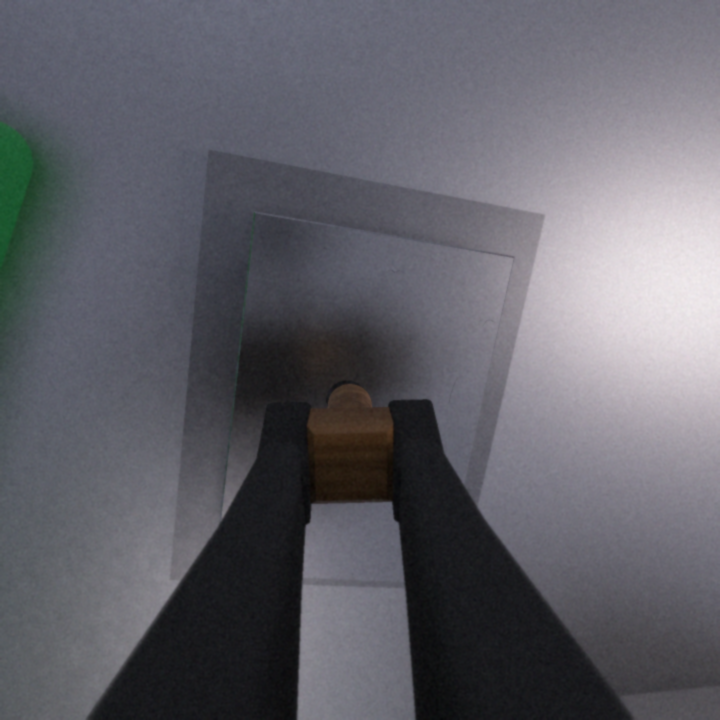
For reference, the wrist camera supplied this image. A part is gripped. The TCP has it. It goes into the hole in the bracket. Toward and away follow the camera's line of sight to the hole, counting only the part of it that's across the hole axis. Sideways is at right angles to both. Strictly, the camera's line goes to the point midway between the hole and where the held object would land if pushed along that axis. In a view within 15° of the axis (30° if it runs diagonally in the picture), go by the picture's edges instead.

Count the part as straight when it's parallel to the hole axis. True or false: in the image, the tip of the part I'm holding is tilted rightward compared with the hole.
True
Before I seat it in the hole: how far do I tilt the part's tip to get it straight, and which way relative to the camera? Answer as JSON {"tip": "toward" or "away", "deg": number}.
{"tip": "toward", "deg": 4}
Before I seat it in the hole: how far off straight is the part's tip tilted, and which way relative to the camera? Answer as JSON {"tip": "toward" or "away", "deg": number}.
{"tip": "away", "deg": 4}
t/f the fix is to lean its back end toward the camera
false
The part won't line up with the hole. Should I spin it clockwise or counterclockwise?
Spin it 10° clockwise.
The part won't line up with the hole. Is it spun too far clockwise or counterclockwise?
It's spun 10° too far counterclockwise.
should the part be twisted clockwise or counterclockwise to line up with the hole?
clockwise
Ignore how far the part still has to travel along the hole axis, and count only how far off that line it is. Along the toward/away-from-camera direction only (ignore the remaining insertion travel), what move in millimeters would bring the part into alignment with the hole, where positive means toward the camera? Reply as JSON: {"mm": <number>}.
{"mm": -3.1}
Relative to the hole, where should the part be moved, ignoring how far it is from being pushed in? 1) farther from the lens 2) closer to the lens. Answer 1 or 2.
1
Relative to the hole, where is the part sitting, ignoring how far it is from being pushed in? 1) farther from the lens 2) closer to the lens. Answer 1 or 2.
2
